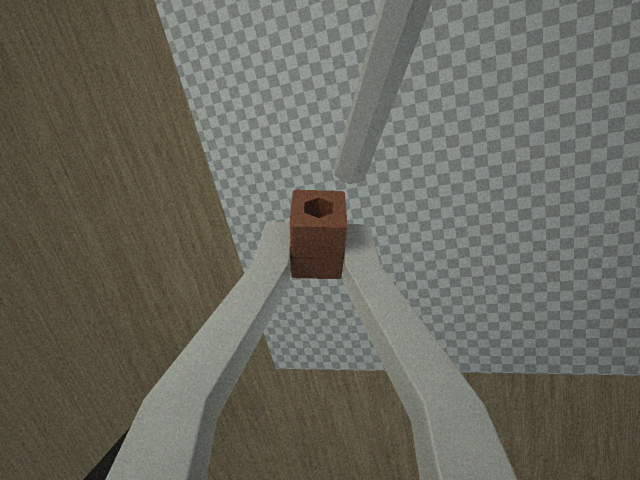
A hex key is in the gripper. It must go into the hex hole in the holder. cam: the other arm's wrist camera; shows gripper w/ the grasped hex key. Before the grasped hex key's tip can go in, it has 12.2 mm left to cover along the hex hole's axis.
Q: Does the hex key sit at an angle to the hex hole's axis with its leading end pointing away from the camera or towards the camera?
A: away
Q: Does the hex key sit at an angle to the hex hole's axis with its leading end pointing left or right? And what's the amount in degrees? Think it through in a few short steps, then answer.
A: Leading end at [348, 174]
30 mm back along its center line: [381, 74]
If it were straight, that would be at [359, 64]
The difference has a component of 21.7 px right
At about 4.35 px/mm, that's 21.7 / 4.35 = 5.0 mm
Its back end leans asin(5.0 / 30) = 10° that way, so its leading end points left
=> 10° left
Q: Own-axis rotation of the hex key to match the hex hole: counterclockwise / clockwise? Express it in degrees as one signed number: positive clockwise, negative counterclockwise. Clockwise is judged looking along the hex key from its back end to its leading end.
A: 0
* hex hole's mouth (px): [318, 207]
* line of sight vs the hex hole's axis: 52°
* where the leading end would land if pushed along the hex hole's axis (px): [345, 207]
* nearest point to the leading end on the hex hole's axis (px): [320, 174]
